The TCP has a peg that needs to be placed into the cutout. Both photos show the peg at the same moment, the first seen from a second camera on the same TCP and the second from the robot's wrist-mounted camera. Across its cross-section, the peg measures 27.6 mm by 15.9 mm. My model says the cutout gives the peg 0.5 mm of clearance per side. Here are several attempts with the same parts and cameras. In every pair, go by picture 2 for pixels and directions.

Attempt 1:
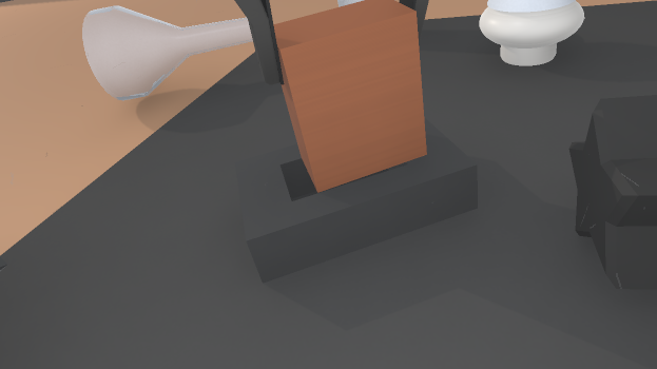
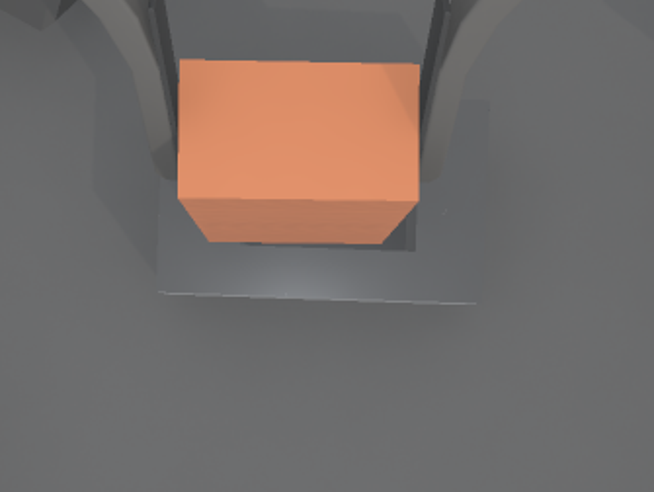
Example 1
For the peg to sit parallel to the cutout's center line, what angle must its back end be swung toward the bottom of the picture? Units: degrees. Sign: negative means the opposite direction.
3
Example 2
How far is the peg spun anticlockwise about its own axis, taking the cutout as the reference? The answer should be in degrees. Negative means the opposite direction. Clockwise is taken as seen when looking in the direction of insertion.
2
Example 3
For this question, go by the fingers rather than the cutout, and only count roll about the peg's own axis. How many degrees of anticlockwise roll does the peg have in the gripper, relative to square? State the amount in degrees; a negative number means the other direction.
0

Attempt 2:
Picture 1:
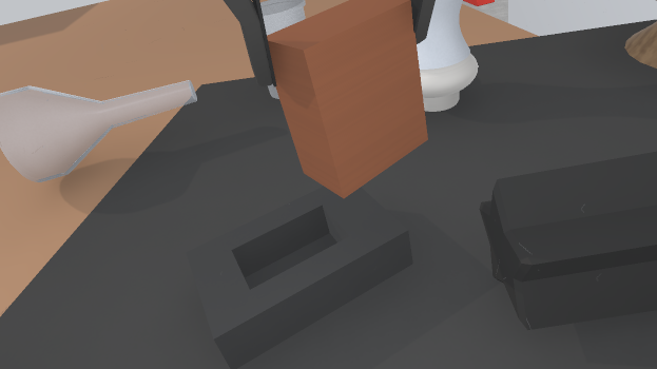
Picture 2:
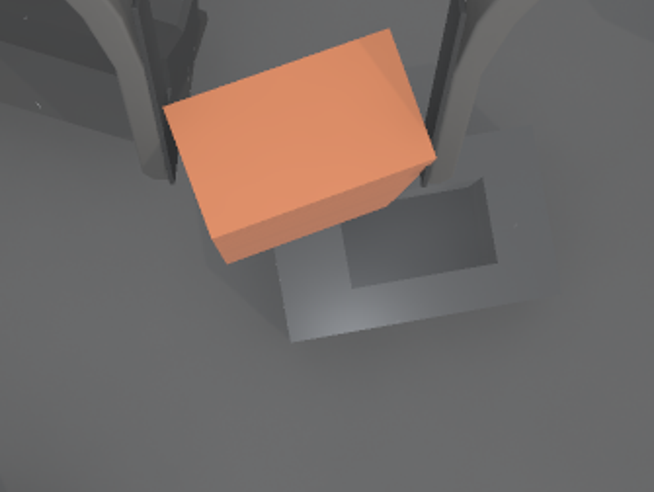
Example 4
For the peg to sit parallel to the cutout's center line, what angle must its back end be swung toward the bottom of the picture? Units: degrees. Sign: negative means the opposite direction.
0
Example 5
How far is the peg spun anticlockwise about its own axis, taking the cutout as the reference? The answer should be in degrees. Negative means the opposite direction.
10
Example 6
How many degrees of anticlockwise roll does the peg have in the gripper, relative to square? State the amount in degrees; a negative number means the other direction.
21

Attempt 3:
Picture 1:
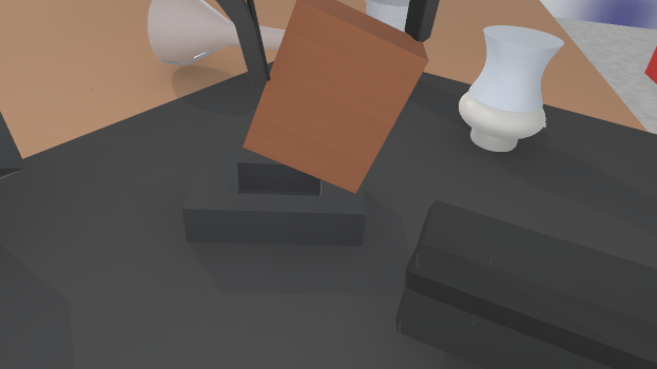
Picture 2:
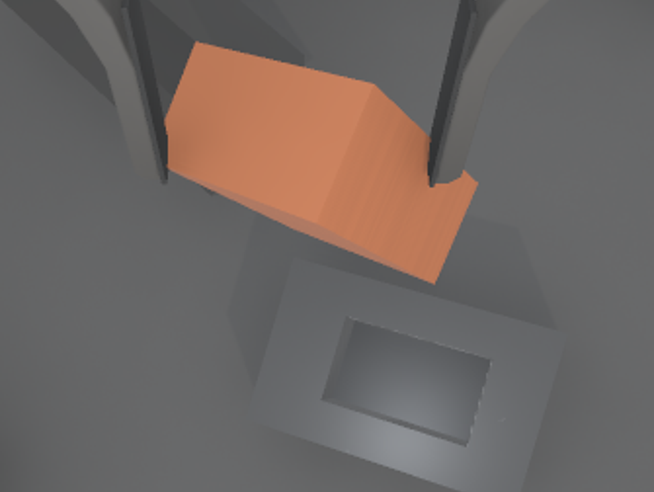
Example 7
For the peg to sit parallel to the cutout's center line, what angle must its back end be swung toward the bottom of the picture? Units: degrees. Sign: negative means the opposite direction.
5
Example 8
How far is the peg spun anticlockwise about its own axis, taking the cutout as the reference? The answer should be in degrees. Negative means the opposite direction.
-7
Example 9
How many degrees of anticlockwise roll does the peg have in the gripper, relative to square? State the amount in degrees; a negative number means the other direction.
-26

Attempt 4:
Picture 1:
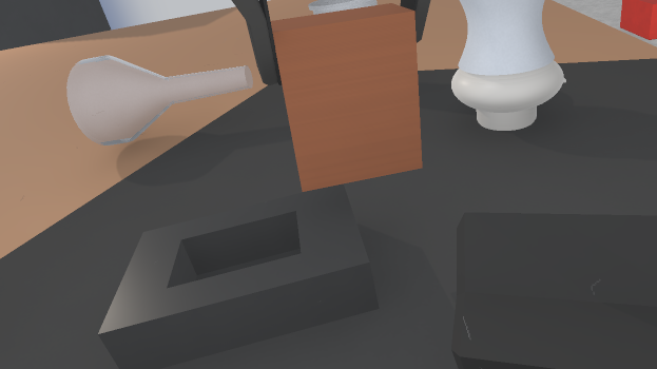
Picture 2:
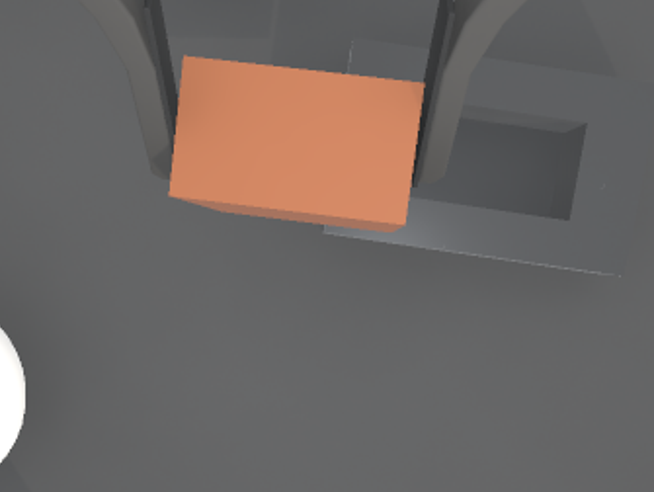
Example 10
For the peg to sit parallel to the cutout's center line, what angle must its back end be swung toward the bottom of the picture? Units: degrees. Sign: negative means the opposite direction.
0
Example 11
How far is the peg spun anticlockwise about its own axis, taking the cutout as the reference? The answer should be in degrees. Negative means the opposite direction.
1
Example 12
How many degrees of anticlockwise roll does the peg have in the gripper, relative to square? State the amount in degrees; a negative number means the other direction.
-7
